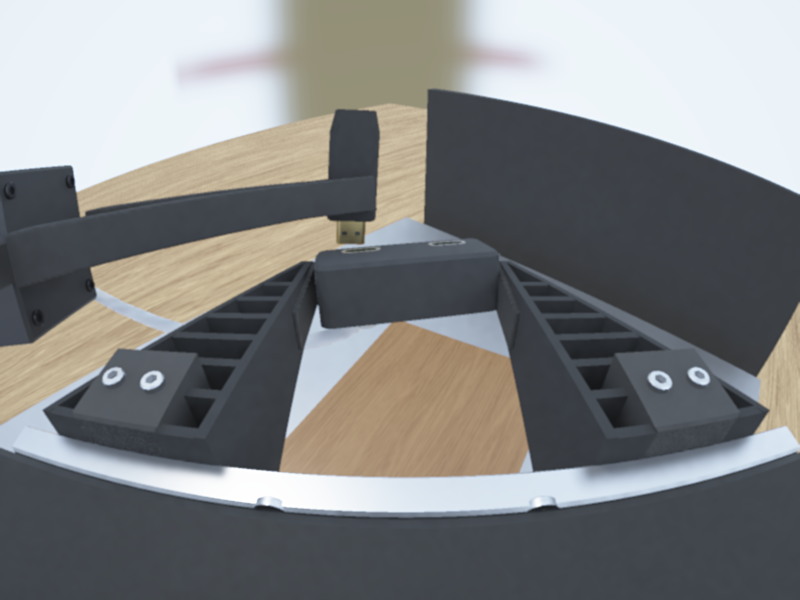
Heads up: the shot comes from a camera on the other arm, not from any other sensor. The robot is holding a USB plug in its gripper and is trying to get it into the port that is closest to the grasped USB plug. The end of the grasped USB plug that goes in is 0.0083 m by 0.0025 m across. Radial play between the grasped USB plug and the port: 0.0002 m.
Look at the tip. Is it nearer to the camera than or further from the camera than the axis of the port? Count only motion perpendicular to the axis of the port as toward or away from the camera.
Further
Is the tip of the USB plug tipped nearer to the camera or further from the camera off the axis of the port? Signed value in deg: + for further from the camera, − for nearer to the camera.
2.0
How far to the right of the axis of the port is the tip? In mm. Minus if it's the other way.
-2.8
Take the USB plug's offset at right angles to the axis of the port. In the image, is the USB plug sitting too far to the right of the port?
No
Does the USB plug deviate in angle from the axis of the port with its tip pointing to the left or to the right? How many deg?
Left, 5.8°
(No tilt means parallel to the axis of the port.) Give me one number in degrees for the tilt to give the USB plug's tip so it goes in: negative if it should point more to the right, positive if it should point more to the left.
-5.8°
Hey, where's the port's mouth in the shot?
[361, 250]
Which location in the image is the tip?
[350, 243]
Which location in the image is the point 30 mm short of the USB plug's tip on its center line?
[354, 138]
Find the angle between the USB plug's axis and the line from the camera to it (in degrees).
76.5°
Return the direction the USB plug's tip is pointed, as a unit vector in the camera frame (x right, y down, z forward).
[-0.06, 0.94, 0.34]
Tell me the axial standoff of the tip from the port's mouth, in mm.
0.5 mm
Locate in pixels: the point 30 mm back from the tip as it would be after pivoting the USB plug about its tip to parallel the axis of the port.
[343, 138]
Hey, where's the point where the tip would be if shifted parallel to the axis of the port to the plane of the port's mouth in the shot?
[350, 245]
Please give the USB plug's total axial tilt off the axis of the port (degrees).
6.1°
